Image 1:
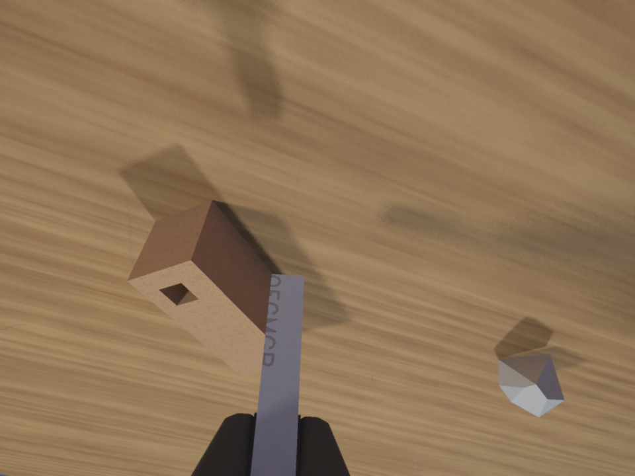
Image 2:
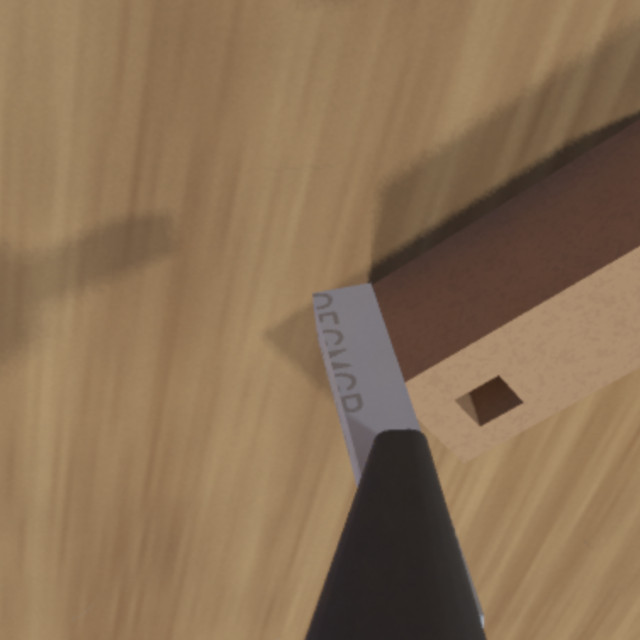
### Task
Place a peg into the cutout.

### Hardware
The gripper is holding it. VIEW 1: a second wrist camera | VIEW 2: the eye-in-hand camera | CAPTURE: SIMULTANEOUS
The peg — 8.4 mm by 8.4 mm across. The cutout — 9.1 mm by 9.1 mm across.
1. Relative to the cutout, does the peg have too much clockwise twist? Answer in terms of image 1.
Yes.
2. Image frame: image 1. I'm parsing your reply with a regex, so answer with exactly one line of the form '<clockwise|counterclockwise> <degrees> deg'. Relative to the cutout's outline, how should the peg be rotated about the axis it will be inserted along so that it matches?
counterclockwise 31 deg
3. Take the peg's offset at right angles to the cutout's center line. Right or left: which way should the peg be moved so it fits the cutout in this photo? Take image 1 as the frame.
left
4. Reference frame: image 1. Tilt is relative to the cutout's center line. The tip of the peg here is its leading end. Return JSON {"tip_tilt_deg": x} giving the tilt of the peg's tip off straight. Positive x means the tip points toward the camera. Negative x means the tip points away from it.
{"tip_tilt_deg": 4}
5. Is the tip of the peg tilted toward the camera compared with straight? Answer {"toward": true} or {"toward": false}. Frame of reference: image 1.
{"toward": true}
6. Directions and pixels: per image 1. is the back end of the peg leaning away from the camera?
yes
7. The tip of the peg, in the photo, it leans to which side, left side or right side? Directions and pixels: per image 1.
left
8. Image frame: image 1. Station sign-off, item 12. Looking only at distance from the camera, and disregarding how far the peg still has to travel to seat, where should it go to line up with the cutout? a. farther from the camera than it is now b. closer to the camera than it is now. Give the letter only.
a
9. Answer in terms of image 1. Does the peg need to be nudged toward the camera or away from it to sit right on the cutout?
Away from it
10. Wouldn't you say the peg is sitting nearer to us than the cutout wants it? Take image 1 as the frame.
Yes
